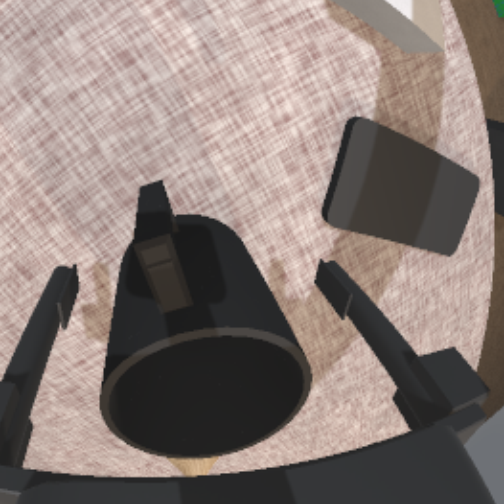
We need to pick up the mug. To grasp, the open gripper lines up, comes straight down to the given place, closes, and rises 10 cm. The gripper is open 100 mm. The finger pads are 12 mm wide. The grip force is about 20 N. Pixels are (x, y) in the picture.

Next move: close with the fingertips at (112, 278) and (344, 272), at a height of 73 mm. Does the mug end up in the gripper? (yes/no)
yes
